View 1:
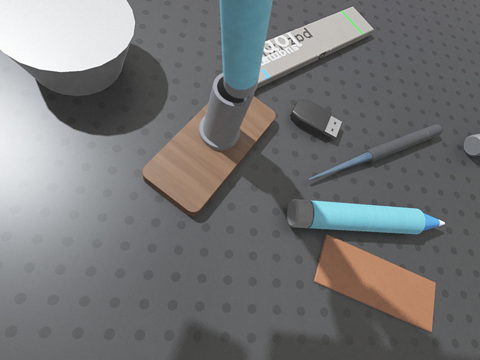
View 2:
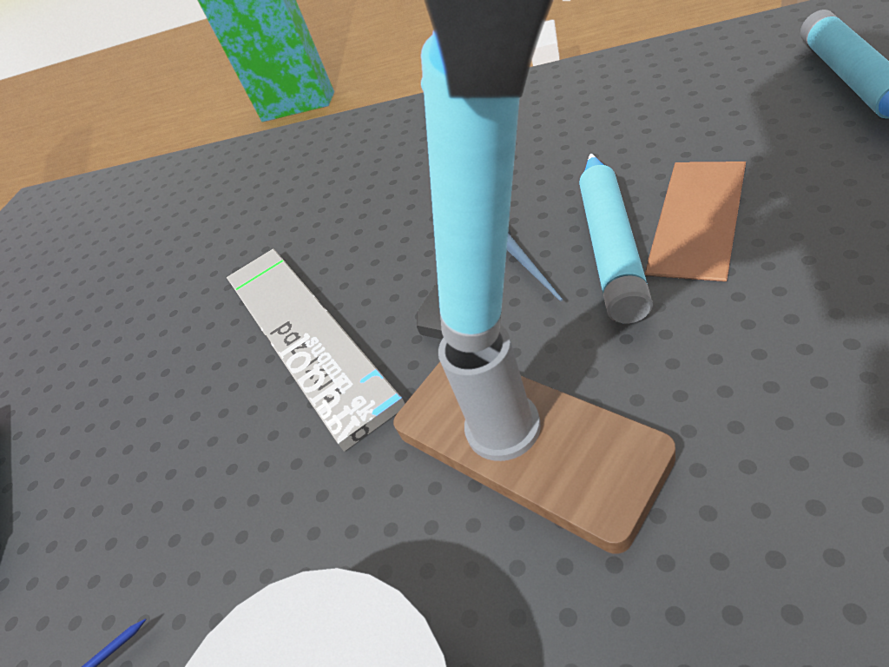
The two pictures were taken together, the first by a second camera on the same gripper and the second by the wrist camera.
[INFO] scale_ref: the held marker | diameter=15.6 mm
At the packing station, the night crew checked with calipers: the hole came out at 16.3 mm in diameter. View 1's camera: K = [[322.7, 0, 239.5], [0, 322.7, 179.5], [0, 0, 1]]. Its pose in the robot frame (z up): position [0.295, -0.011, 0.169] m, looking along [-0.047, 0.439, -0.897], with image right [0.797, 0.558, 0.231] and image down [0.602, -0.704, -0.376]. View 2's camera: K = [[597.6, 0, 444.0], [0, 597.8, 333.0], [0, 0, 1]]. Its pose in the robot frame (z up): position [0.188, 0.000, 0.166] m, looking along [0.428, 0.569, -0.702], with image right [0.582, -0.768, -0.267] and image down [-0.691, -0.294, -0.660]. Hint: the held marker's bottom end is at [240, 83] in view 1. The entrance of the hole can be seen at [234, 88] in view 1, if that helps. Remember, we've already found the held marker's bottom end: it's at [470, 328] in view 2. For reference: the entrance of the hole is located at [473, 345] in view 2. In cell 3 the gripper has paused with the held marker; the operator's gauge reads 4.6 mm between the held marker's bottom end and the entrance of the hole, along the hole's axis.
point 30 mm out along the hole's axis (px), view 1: [250, 40]
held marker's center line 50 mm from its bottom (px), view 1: [245, 9]
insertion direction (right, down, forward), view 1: [-0.23, 0.38, 0.90]
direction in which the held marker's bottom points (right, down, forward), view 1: [-0.03, 0.16, 0.99]
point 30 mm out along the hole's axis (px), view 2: [444, 264]
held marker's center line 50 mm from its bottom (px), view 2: [471, 195]
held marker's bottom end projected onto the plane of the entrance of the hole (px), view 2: [474, 340]
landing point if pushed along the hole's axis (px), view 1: [238, 89]

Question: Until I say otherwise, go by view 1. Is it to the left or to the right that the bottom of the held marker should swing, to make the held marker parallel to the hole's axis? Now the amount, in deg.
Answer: left, 7 degrees

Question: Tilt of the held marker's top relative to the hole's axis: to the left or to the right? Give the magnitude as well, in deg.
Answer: left, 7 degrees

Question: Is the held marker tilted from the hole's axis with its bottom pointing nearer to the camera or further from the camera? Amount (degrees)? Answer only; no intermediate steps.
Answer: further, 16 degrees

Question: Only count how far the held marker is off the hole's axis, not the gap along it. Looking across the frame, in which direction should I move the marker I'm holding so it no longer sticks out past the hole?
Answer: To the left.

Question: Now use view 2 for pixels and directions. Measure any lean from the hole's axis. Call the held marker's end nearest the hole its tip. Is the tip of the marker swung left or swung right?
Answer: It's swung left.
